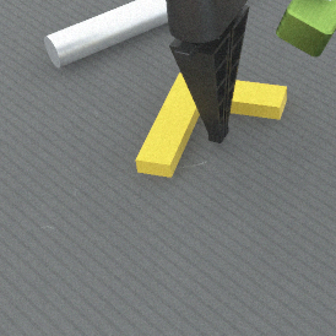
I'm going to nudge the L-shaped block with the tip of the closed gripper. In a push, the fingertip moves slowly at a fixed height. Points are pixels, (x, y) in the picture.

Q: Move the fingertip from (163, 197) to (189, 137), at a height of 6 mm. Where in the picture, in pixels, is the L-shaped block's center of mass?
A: (201, 113)

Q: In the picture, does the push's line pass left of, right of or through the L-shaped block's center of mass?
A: Through it

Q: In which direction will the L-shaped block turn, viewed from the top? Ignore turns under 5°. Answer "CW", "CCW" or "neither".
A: neither
